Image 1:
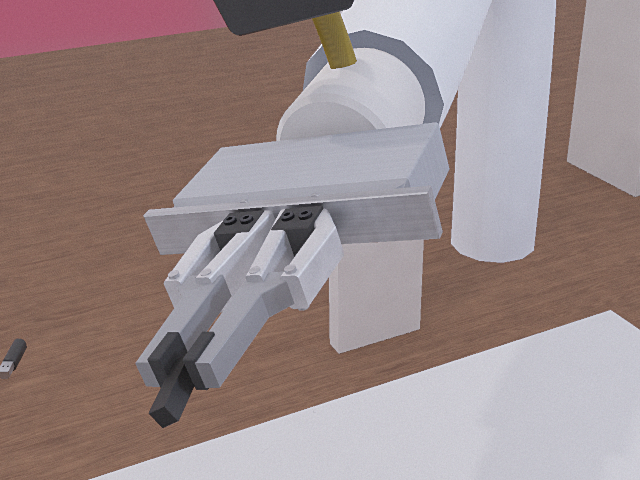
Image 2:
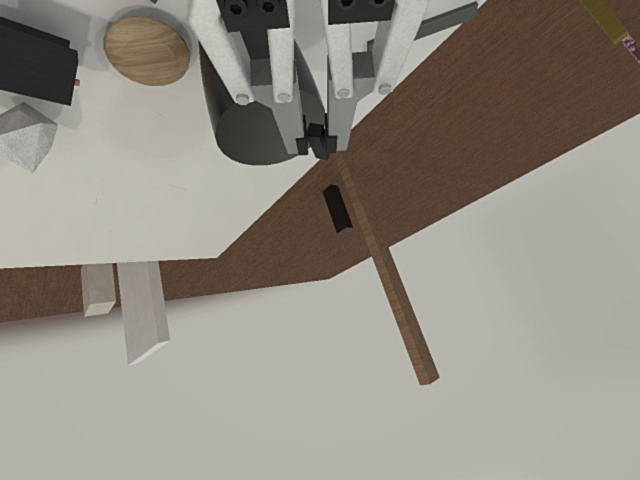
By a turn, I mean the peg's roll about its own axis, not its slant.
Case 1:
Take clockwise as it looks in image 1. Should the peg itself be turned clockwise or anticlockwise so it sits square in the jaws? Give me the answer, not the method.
clockwise
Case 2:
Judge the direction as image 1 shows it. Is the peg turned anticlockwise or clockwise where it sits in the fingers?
anticlockwise
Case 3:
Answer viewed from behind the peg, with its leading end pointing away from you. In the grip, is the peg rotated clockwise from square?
yes
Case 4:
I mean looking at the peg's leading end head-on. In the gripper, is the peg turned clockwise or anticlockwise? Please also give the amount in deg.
anticlockwise, 20°
